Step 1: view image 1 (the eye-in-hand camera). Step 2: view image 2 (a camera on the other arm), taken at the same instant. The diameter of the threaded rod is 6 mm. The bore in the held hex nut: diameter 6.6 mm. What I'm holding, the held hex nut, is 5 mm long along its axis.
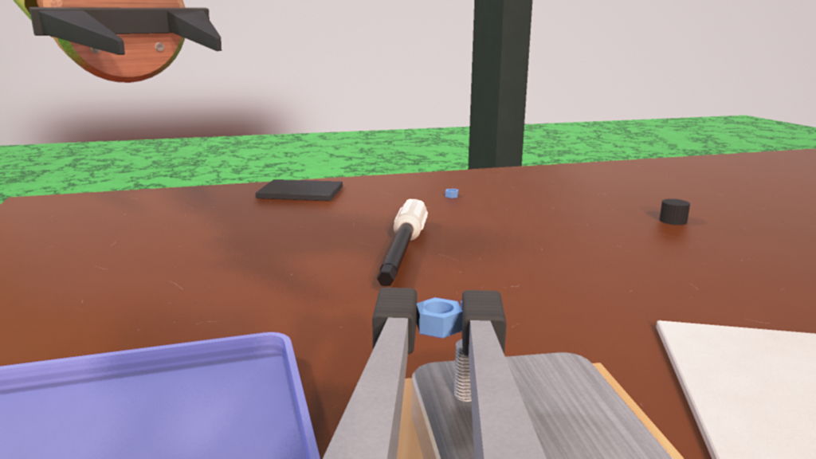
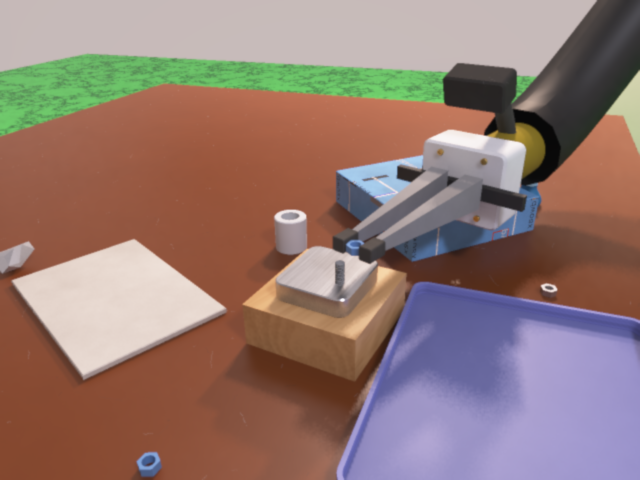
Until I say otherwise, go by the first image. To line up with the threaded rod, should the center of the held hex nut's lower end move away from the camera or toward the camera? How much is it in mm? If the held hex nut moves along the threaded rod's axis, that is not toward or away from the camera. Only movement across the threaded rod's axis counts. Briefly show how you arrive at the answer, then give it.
The first image: bottom at (438, 327), threaded rod at (468, 344)
The second image: bottom at (355, 252), threaded rod at (339, 262)
Let g be the gap along the axis, d the offset away from the first image's camera, and s the offset to the right in the first image
s ≈ -7.0 mm
In the first image it looks 3.2 mm out along the axis: 0.88 g + 0.48 d + 0.01 s = 3.2
In the second image it looks 6.0 mm out along the axis: 0.87 g - 0.38 d + 0.32 s = 6.0
Solving: g = 6.9 mm, d = -5.9 mm
Answer: 5.9 mm away

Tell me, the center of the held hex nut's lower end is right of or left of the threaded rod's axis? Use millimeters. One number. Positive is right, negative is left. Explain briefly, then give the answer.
Bottom at (438, 327), threaded rod at (468, 344)
Gap along the axis ≈ 7.0 mm
Pushed straight on, it lands at (438, 354)
Its miss has a component of 29.8 px left
Scale that way ≈ 4.26 px/mm
Offset = 29.8 / 4.26 = 7.0 mm
Answer: -7.0
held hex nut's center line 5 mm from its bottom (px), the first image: (439, 307)
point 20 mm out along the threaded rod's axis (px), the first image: (471, 266)
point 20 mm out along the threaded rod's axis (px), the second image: (340, 231)
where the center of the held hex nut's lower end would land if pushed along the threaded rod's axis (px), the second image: (355, 262)
